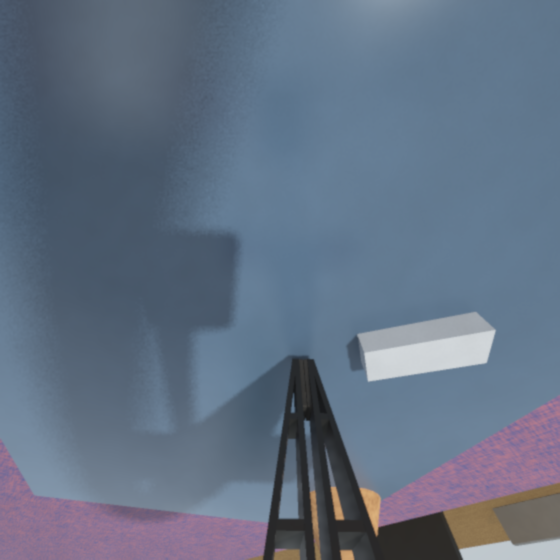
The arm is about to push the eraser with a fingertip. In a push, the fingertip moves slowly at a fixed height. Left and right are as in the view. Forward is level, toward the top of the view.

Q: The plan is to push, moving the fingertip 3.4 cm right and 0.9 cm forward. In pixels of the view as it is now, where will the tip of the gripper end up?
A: [373, 354]

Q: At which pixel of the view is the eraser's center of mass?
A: [419, 348]

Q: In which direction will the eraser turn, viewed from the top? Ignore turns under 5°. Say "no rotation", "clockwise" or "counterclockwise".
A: no rotation
